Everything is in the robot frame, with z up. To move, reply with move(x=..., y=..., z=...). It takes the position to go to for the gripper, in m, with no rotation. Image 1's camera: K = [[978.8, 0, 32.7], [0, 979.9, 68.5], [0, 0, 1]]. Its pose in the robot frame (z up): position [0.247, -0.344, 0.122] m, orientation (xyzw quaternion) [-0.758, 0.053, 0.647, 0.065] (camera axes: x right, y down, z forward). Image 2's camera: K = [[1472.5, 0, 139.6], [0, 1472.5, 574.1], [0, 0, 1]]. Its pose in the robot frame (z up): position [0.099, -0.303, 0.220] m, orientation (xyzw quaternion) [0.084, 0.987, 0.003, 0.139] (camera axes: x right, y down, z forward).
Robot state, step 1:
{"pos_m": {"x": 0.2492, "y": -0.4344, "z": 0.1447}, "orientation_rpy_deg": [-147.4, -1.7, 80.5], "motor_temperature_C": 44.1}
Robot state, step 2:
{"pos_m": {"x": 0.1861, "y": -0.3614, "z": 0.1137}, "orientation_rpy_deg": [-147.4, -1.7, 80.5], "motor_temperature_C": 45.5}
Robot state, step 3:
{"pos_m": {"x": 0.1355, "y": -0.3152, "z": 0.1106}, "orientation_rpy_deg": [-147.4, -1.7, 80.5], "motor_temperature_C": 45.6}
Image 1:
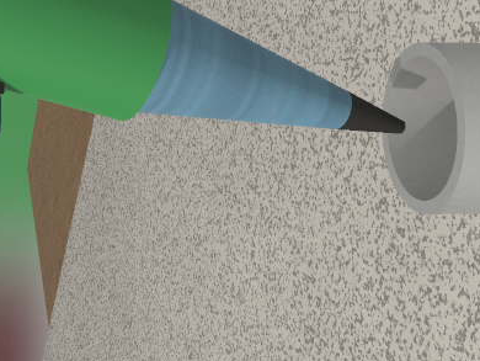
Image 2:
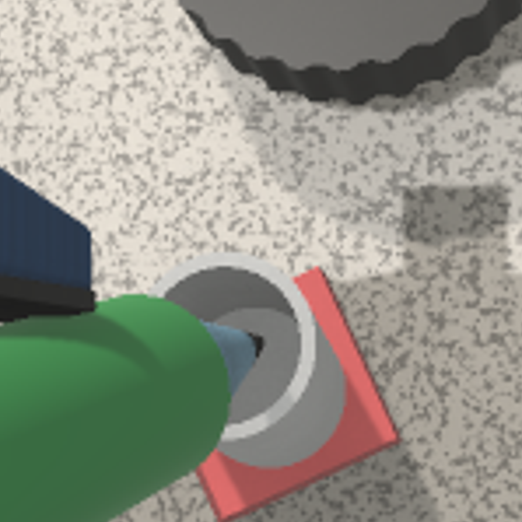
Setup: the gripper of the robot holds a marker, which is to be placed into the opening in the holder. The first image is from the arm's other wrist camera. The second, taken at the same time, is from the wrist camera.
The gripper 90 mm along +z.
move(x=0.1355, y=-0.3152, z=0.2006)
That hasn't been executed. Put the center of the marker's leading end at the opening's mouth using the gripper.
move(x=0.1397, y=-0.3157, z=0.1105)
